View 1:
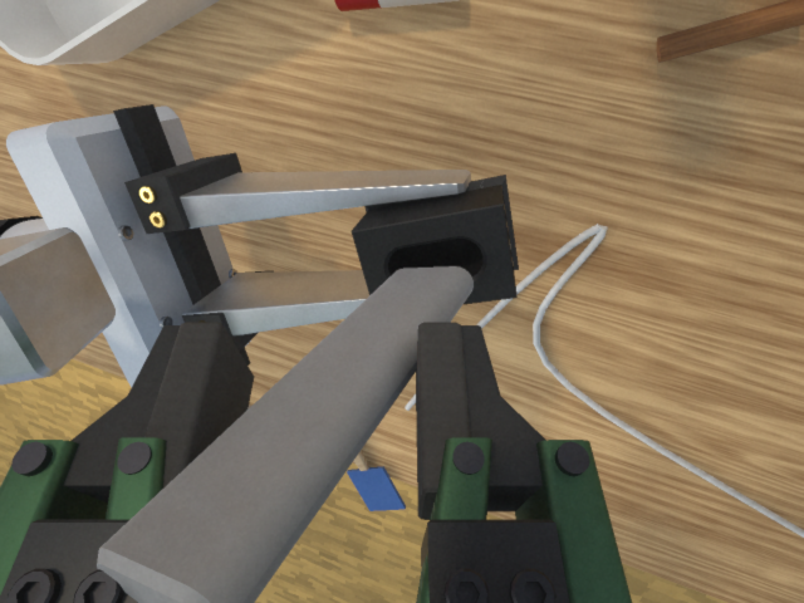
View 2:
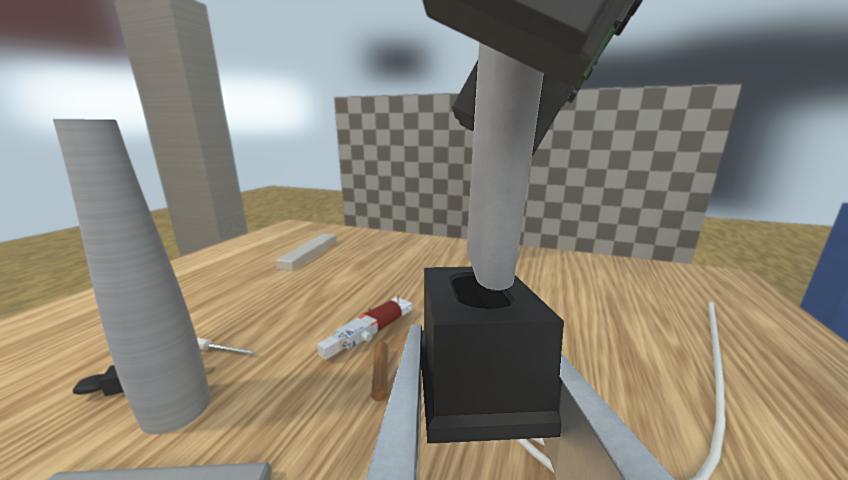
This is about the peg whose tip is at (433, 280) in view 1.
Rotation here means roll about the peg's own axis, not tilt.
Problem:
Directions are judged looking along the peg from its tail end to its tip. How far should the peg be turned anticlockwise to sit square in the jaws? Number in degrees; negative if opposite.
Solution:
-14

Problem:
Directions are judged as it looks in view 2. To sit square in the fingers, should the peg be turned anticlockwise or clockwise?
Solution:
Clockwise
